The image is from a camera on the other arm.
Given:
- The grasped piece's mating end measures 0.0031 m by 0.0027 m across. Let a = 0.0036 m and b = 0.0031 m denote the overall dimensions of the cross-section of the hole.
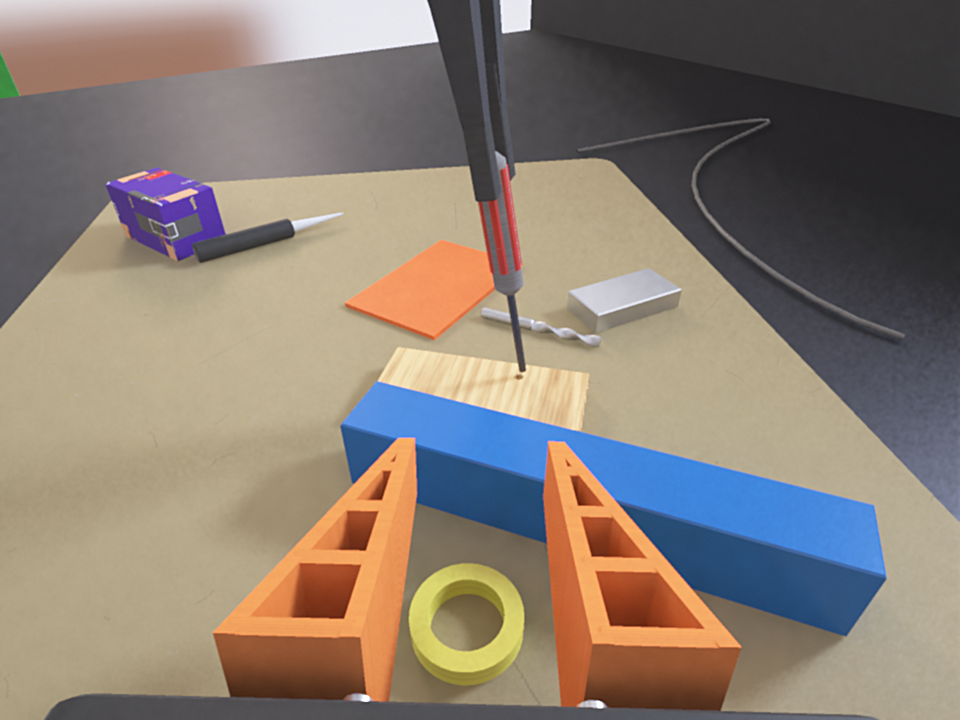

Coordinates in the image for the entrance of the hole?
(518, 376)

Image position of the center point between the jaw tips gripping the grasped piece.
(496, 188)

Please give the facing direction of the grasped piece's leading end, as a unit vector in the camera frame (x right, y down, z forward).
[0.17, 0.84, 0.52]

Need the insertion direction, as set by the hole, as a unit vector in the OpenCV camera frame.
[0.01, 0.80, 0.61]

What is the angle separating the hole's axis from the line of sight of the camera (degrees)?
51

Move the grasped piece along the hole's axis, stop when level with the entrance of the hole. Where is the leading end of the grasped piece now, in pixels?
(522, 375)

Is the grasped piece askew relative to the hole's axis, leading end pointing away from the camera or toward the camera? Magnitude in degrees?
5° toward

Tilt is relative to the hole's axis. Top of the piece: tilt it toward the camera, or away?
Toward

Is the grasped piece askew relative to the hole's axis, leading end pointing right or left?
right

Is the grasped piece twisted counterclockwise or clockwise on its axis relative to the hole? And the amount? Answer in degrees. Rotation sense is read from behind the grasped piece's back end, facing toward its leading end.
Hard to tell from this view: somewhere between 39° clockwise and 9° counterclockwise. A closer look or another angle would help.
